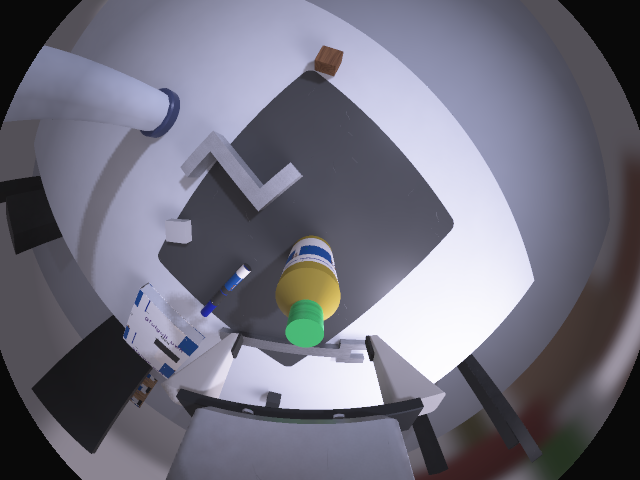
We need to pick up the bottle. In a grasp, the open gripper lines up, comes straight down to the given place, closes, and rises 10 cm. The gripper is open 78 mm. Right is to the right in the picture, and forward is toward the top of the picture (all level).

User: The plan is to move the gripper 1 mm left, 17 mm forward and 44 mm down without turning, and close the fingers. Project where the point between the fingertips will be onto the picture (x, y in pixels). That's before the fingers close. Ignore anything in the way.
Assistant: [303, 285]

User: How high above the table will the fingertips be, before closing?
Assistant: 152 mm

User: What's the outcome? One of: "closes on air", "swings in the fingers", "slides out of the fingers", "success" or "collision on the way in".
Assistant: closes on air
